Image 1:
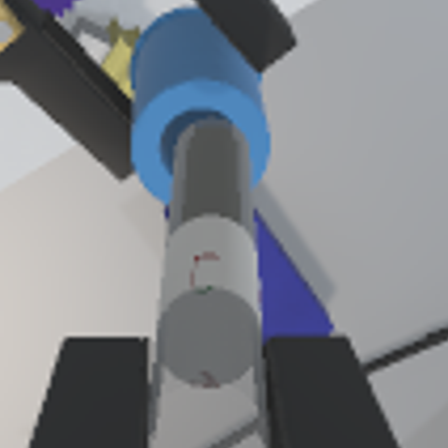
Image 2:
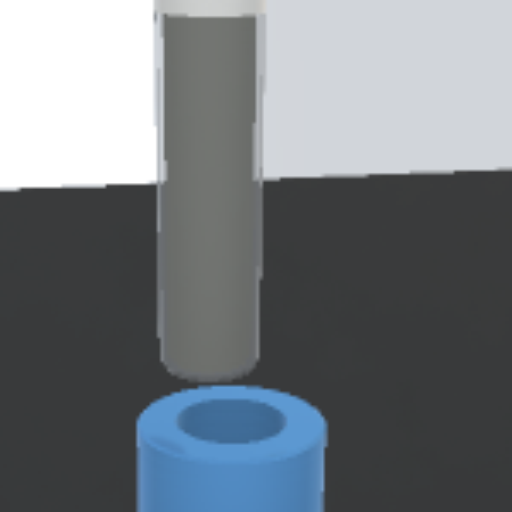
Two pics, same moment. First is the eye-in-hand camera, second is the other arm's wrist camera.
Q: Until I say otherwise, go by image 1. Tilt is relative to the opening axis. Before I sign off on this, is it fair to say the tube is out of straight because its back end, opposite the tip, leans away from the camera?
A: No
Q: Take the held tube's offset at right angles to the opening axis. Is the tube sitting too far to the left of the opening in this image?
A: No
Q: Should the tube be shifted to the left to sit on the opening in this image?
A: Yes
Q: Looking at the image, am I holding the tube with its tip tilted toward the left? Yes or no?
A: No
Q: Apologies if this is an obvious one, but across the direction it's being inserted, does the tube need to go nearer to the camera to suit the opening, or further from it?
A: further
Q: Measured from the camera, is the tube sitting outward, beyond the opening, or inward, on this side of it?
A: Inward
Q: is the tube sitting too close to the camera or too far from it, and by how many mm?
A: too close to the camera, 2.4 mm
